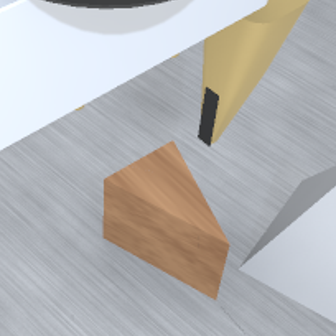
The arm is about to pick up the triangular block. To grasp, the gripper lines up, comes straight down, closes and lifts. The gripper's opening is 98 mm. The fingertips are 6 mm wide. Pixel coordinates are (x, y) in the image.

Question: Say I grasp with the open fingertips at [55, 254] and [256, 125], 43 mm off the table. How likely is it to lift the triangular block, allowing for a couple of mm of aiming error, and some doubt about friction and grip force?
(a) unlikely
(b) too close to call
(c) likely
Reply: a
